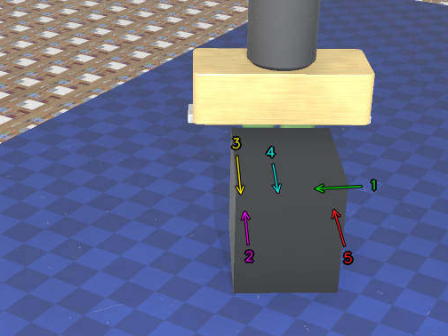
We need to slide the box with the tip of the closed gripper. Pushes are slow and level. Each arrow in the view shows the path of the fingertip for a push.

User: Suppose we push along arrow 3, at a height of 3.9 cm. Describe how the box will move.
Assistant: It slides, and turns counterclockwise by about 5° (seen from above).
